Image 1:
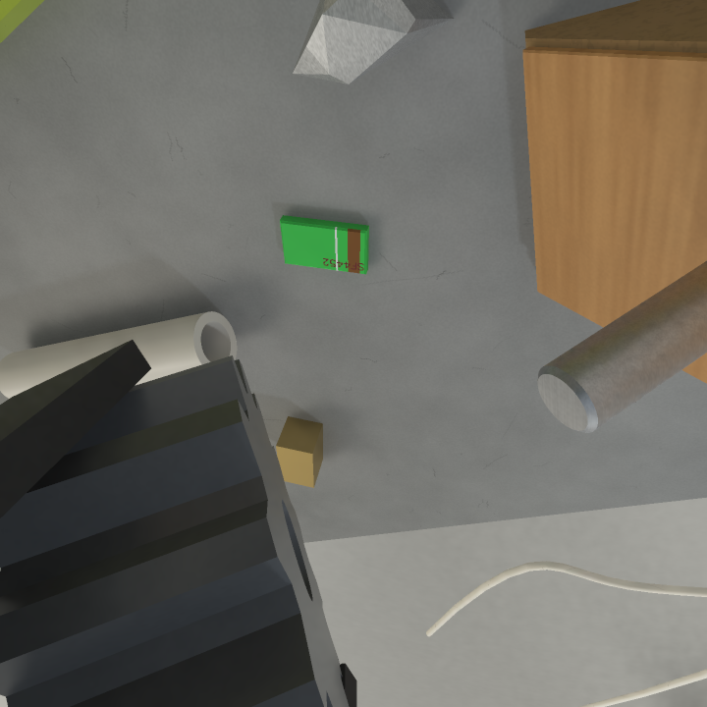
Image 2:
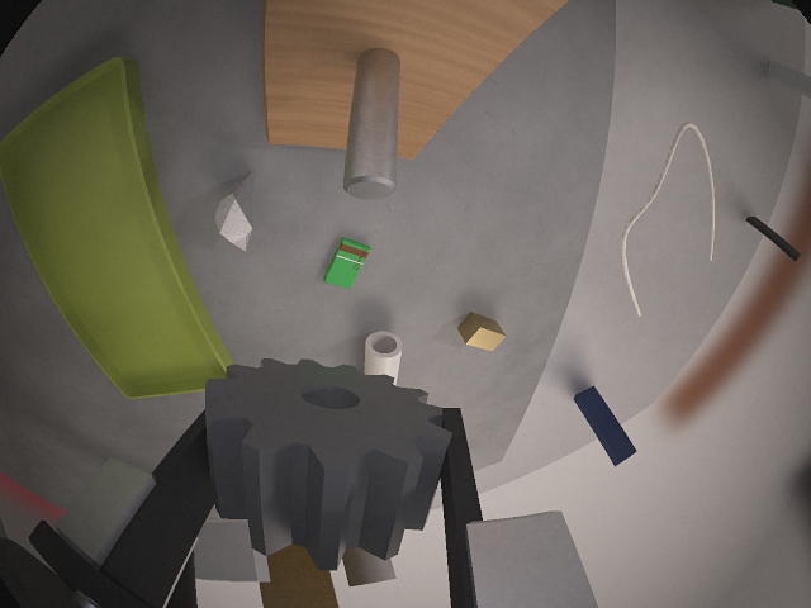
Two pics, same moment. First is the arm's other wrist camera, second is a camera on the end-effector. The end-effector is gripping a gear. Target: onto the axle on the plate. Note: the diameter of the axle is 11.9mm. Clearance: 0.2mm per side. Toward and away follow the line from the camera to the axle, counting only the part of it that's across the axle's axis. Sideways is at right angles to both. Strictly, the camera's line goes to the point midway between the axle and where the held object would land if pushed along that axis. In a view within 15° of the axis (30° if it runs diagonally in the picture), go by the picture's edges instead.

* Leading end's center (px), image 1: (297, 548)
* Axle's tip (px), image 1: (561, 402)
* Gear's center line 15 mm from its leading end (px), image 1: (175, 595)
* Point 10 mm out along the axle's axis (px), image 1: (509, 437)
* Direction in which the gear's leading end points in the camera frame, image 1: [0.94, -0.30, 0.17]
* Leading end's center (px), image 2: (329, 395)
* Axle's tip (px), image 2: (369, 191)
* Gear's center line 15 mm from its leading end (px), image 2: (323, 457)
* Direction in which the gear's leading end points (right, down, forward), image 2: [0.19, -0.98, -0.08]
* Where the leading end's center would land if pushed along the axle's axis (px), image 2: (334, 184)
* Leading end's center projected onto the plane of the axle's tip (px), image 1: (568, 370)
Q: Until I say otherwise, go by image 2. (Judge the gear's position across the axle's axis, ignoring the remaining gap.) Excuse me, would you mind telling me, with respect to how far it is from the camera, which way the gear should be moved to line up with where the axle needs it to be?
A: Farther from the camera
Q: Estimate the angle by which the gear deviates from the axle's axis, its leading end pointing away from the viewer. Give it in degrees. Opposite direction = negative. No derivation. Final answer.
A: -8
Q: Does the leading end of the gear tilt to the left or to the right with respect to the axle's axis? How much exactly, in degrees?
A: Right, 10 degrees
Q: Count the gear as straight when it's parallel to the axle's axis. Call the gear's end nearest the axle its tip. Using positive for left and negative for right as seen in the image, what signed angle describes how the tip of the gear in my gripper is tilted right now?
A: -10°
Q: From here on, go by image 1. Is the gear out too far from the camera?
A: No
